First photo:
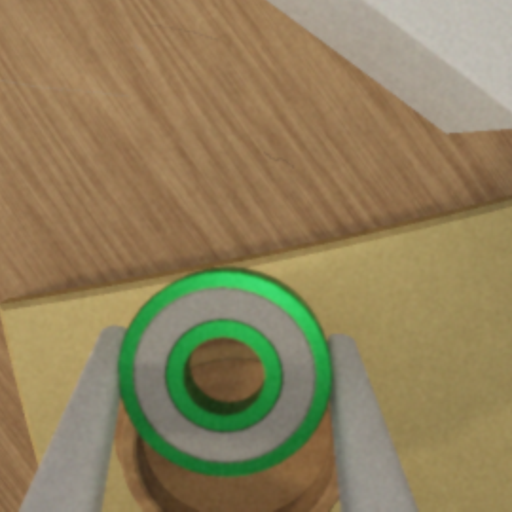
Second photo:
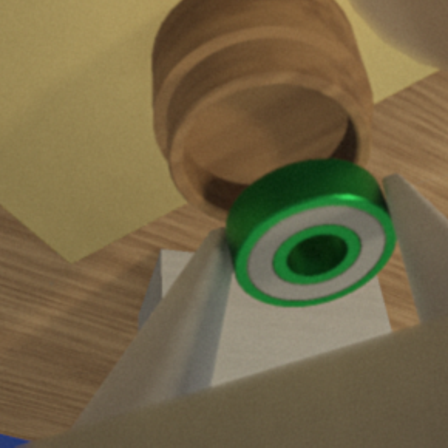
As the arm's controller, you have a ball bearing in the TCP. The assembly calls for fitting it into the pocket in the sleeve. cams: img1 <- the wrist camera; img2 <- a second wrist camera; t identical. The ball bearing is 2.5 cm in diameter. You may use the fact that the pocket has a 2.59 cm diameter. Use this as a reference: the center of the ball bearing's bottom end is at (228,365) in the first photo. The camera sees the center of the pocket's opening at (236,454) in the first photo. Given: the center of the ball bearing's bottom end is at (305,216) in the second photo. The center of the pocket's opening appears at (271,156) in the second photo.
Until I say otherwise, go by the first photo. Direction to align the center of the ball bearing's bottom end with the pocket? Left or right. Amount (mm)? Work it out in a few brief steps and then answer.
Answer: Leading end at (228,365), pocket at (236,454)
Gap along the axis ≈ 1.5 mm
Pushed straight in, it lands at (228,362)
Its miss has a component of 8.1 px left
Scale that way ≈ 7.9 px/mm
Offset = 8.1 / 7.9 = 1.0 mm
Answer: right, 1.0 mm
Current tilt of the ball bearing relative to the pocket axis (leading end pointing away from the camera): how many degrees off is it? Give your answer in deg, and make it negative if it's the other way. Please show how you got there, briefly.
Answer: Leading end at (228,365)
10 mm back along its center line: (222,380)
If it were straight, that would be at (228,387)
The difference has a component of 6.8 px towards the camera
At about 8.35 px/mm, that's 6.8 / 8.35 = 0.8 mm
Its back end leans asin(0.8 / 10) = 5° that way, so its leading end points away from the camera
Answer: 5
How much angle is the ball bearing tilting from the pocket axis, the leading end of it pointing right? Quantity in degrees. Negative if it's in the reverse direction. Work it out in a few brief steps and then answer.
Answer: Leading end at (228,365)
10 mm back along its center line: (222,380)
If it were straight, that would be at (228,387)
The difference has a component of 6.2 px left
At about 8.92 px/mm, that's 6.2 / 8.92 = 0.7 mm
Its back end leans asin(0.7 / 10) = 4° that way, so its leading end points right
Answer: 4
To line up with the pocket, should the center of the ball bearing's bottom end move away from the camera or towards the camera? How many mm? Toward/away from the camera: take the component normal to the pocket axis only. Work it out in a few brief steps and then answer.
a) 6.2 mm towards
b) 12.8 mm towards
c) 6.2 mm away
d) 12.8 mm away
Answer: The first photo: leading end at (228,365), pocket at (236,454)
The second photo: leading end at (305,216), pocket at (271,156)
Let g be the gap along the axis, d the offset away from the first photo's camera, and s the offset to the right in the first photo
s ≈ -1.0 mm
In the first photo it looks -11.4 mm out along the axis: 0.36 g + 0.93 d + 0.01 s = -11.4
In the second photo it looks 10.1 mm out along the axis: 0.67 g - 0.73 d + 0.15 s = 10.1
Solving: g = 1.4 mm, d = -12.8 mm
Answer: d
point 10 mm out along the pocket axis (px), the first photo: (236,484)
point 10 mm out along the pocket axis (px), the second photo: (279,203)
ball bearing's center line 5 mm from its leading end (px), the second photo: (313,241)
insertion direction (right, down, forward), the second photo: [-0.16, -0.60, 0.79]
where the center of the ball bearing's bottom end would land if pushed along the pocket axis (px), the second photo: (303,210)
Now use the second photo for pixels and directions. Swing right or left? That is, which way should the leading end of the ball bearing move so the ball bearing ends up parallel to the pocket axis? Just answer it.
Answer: right
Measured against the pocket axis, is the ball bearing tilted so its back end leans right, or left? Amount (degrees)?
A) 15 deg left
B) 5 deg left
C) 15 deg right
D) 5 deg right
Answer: D
